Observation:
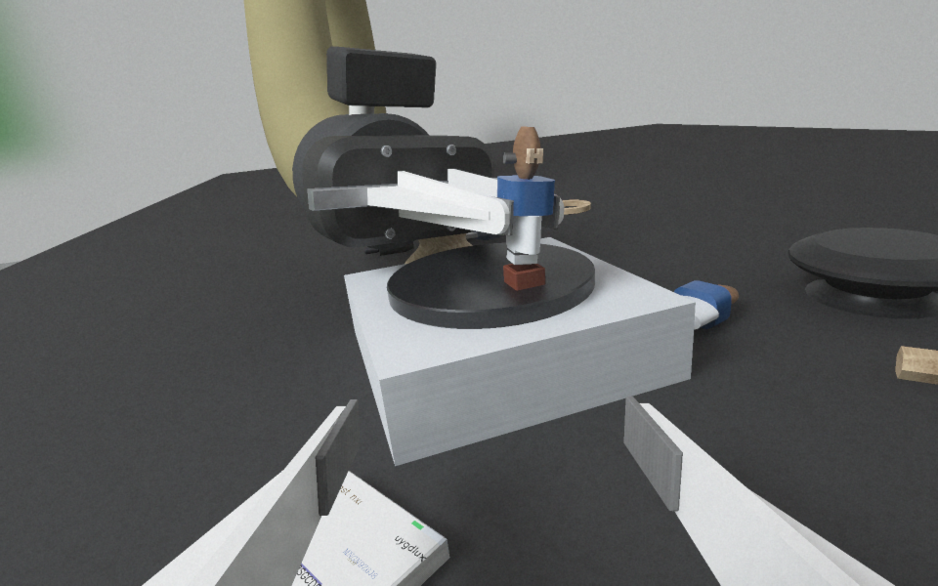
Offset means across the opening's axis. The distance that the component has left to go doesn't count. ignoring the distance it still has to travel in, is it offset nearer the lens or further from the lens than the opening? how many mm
nearer the lens, 2.0 mm
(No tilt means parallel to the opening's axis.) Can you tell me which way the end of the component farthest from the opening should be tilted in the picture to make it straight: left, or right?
Left
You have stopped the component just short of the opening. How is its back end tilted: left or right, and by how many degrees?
Right, 5.9°
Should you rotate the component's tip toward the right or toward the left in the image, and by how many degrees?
Toward the right, 5.9°
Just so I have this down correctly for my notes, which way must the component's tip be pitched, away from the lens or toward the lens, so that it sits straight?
Away
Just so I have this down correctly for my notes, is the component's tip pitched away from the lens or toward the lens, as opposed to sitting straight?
Toward
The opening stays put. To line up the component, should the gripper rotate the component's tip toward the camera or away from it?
Rotate the tip 2.7° away from the camera.
